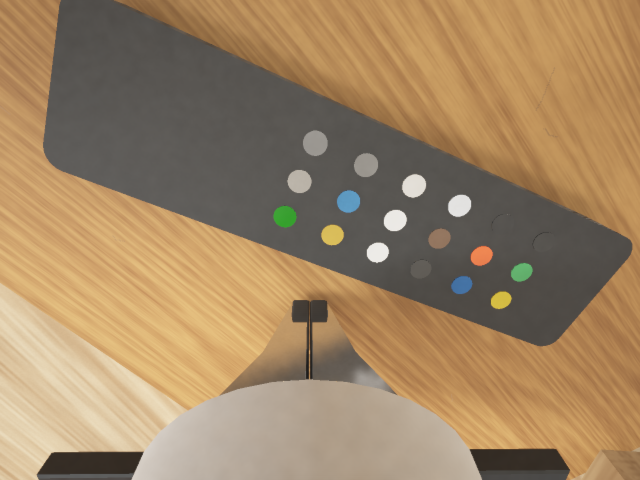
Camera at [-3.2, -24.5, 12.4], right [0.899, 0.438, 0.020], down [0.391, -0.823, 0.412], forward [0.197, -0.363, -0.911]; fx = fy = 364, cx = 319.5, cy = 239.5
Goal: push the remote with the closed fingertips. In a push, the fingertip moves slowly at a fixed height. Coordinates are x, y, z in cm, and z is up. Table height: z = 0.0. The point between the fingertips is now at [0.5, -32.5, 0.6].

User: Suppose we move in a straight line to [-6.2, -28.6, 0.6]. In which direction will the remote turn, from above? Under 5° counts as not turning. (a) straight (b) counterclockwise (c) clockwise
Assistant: c

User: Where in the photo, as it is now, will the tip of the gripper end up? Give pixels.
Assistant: [170, 154]
